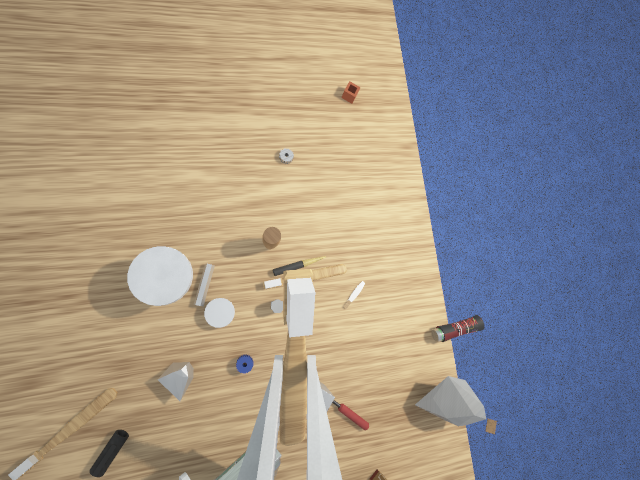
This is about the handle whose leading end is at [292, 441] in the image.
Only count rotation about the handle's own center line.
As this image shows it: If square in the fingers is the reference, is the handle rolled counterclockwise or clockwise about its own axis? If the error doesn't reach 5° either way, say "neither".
counterclockwise
